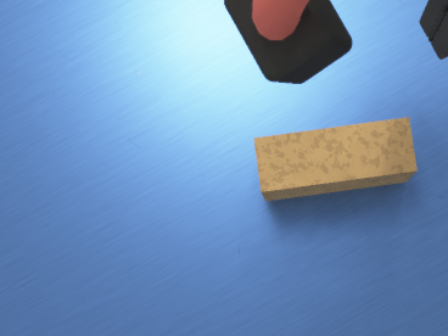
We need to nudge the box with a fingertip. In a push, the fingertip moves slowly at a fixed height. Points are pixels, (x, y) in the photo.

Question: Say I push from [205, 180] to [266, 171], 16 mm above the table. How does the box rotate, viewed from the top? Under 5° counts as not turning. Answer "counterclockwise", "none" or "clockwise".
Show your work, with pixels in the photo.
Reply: In the photo, it goes mostly right.
The center of mass is at [333, 161].
The push's line passes through the center of mass.
Pushing right, through the center of mass, slides it with almost no turn.
Answer: none
